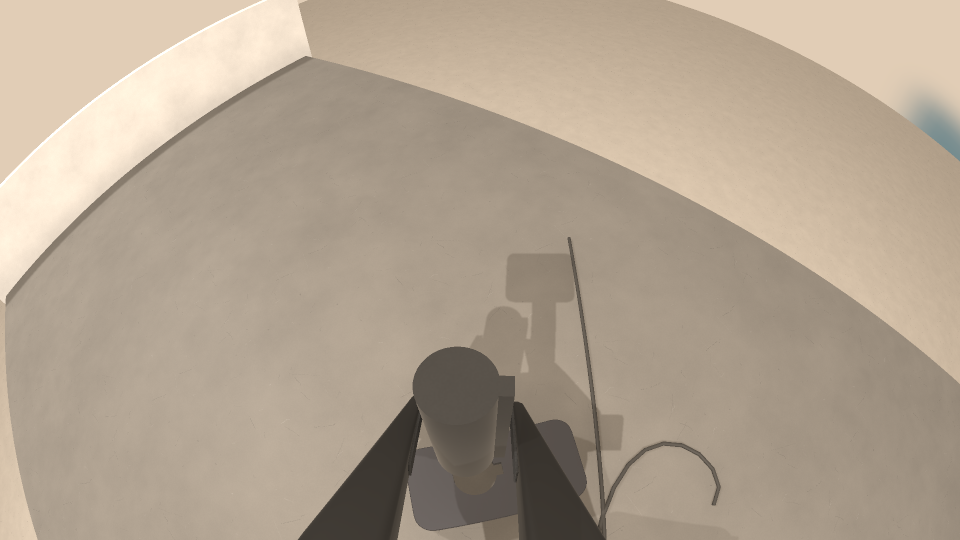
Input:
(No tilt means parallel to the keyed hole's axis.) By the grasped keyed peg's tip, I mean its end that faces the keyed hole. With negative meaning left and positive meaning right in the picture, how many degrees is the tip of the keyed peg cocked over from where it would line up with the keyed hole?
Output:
-2°

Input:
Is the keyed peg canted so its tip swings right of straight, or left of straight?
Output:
Left

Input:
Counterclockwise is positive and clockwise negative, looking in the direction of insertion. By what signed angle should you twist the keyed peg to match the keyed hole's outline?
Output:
+15°

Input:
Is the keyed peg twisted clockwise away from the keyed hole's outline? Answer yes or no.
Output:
Yes

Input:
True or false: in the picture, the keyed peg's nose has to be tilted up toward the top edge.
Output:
True

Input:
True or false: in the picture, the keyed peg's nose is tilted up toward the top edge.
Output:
False
